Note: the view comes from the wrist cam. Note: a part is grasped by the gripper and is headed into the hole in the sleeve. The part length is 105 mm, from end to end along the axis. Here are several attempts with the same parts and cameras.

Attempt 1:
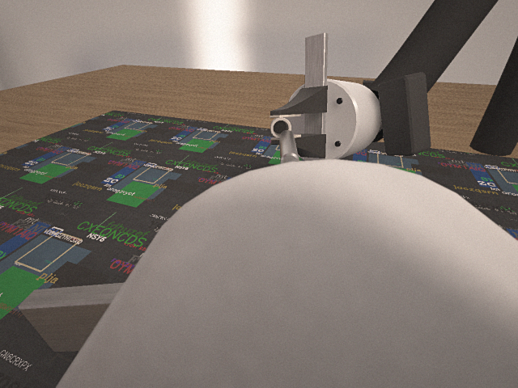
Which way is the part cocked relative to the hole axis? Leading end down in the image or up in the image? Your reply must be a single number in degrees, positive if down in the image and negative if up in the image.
-11.7

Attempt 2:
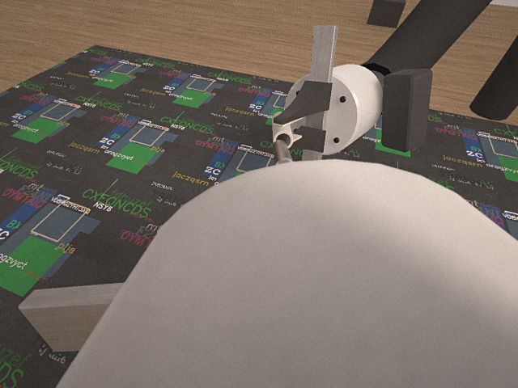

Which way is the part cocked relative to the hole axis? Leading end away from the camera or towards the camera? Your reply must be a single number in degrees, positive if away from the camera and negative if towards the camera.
7.9

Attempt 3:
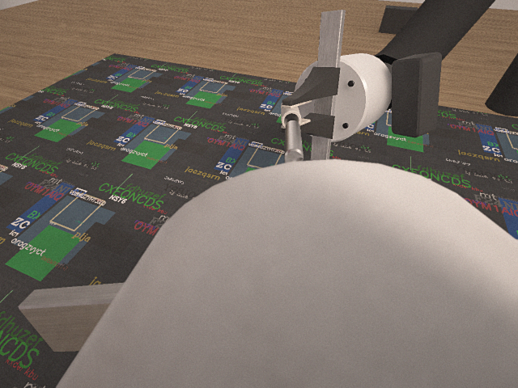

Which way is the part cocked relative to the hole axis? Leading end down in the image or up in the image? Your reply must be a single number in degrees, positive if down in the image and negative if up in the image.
-3.6

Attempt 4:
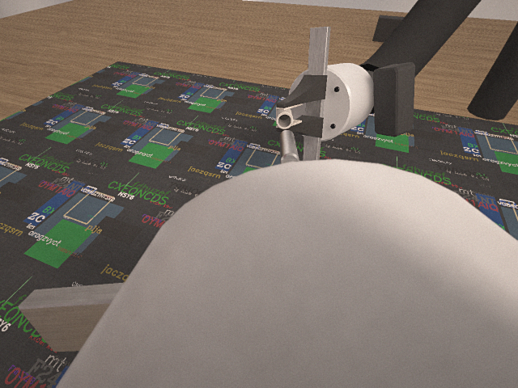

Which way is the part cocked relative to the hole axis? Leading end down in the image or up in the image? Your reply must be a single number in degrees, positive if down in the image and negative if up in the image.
0.0

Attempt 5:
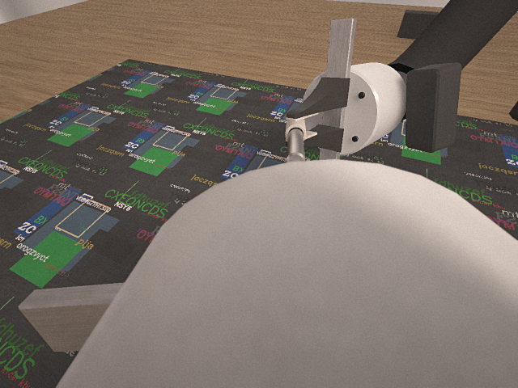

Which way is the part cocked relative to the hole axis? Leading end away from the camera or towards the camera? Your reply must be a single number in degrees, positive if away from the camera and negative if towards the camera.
0.0
